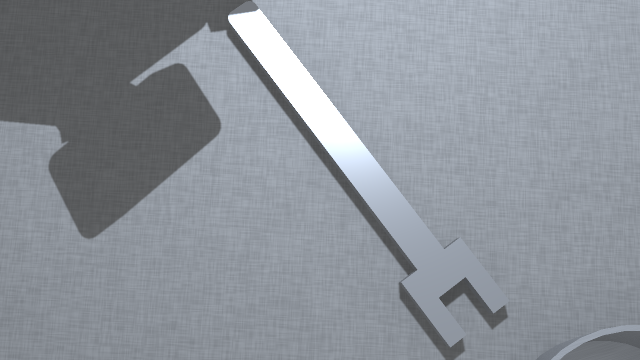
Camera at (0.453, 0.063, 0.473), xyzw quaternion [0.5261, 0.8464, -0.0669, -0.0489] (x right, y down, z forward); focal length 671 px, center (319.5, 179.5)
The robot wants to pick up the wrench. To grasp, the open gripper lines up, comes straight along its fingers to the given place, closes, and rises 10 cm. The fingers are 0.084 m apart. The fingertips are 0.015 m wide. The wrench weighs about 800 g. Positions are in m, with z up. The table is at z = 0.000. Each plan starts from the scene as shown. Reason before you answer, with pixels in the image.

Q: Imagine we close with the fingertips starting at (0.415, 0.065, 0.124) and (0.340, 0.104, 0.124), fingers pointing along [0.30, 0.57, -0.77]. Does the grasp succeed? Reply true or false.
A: Open fingertips: (348, 227) and (474, 135)
Their height above the table: 0.124 m
Way in: clear.
Between the pads: nothing. They close 0.137 m short of it.
Answer: false

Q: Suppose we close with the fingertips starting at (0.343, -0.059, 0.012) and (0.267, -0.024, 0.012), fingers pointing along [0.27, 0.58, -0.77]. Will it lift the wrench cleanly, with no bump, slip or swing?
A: Open fingertips: (226, 75) and (318, 6)
Their height above the table: 0.012 m
Way in: clear.
The fingers overlap it by 0.009 m from their tips.
Width at the pads: 0.024 m
Once gripped, the pads press on it about 5° from head-on.
Weight: about 800 g
Center of mass: (365, 176)
That's more twist than the pads can resist.
Answer: No
